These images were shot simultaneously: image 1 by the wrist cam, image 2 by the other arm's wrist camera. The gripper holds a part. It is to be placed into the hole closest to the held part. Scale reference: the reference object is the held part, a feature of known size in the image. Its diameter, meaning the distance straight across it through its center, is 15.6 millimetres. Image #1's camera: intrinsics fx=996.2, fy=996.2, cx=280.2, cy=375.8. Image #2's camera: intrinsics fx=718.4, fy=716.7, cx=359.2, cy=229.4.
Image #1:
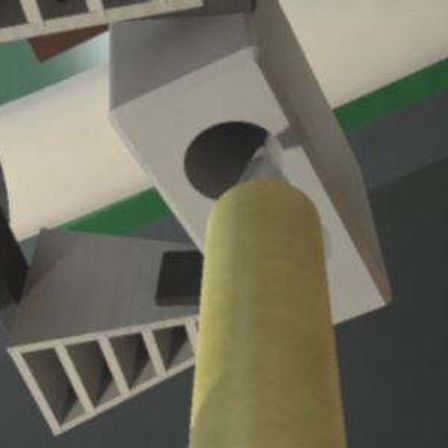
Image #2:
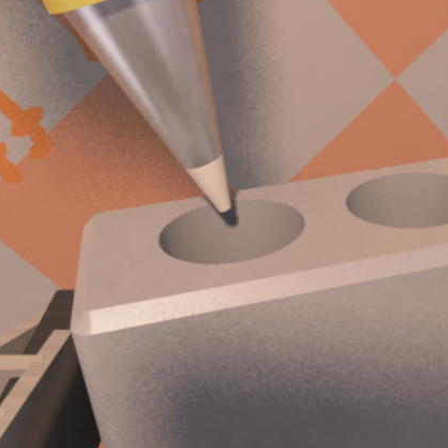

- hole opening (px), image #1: (234, 163)
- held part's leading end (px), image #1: (263, 151)
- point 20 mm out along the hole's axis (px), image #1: (244, 249)
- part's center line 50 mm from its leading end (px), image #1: (266, 330)
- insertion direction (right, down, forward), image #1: [-0.10, -0.76, 0.64]
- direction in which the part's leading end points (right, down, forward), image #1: [-0.02, -0.60, 0.80]
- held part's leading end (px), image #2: (224, 208)
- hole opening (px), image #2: (232, 228)
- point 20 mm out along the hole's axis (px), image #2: (205, 46)
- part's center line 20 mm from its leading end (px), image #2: (151, 44)
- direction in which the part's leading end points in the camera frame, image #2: [0.29, 0.83, 0.47]
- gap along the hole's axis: 0.3 mm
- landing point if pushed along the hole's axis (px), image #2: (225, 211)
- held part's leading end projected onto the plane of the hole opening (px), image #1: (263, 149)
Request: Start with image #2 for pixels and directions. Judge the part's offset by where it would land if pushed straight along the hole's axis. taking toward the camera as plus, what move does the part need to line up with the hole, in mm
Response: +5.1 mm
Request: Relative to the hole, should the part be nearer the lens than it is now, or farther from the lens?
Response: Nearer
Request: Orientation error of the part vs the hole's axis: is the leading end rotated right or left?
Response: right
